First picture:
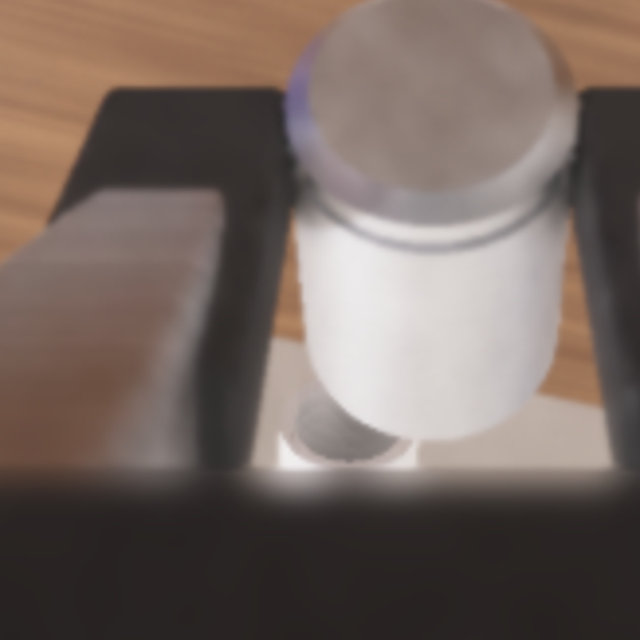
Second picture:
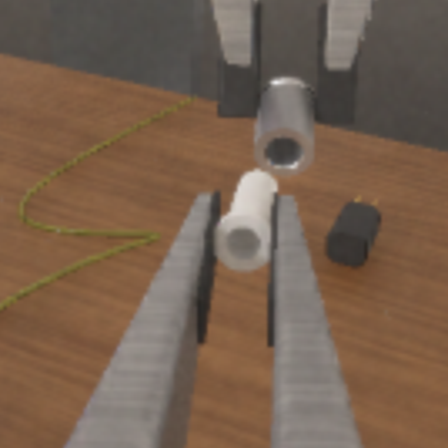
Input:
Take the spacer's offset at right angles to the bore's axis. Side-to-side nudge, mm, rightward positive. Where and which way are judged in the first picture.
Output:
5.5 mm
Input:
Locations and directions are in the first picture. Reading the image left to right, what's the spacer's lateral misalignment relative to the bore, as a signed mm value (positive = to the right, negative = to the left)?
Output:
-5.5 mm
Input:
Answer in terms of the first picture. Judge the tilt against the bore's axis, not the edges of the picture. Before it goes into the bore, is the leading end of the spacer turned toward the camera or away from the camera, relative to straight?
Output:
away
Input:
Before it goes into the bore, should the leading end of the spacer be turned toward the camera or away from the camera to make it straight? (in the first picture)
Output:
toward
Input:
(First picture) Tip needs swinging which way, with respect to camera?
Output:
Toward the camera.
